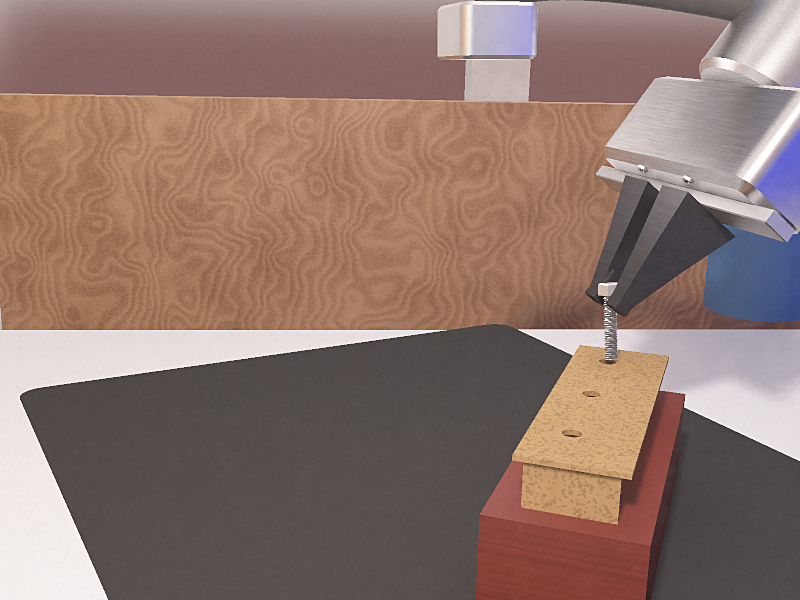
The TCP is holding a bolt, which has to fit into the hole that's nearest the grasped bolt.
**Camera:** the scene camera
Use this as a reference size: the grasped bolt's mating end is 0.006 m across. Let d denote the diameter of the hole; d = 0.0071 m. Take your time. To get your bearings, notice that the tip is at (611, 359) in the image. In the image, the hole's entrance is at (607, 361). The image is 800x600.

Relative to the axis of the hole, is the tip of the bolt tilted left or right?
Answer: right
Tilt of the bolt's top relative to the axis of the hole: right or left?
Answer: left
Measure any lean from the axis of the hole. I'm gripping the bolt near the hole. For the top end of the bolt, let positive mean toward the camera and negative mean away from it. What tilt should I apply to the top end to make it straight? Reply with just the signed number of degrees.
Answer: 10
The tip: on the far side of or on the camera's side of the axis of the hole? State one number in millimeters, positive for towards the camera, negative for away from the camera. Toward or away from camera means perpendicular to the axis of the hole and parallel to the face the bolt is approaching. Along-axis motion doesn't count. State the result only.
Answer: -1.3
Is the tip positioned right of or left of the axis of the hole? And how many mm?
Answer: right, 1.6 mm
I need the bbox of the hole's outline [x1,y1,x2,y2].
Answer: [599, 359, 615, 364]
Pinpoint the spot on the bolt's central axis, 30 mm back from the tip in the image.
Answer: (610, 290)
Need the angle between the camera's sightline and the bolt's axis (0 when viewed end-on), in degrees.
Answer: 82°
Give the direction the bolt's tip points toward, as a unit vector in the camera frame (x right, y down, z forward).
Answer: [0.03, 1.00, 0.07]
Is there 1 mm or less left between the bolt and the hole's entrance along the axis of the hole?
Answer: yes
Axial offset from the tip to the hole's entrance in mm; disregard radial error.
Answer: 0.7 mm
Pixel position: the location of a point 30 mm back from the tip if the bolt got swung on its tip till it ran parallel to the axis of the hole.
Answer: (616, 292)
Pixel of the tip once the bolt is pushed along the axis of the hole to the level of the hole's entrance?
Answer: (611, 361)
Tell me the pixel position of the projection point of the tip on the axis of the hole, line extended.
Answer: (607, 360)
